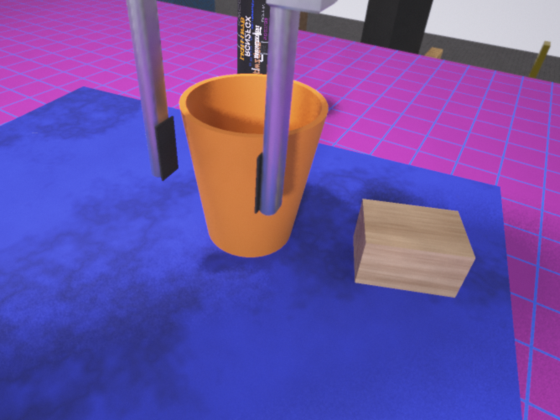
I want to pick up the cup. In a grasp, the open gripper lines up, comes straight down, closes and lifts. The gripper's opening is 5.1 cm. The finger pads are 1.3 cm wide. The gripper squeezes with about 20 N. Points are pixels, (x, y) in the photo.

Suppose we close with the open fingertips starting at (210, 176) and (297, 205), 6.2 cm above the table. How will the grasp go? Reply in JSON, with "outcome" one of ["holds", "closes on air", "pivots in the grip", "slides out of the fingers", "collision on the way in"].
{"outcome": "collision on the way in"}
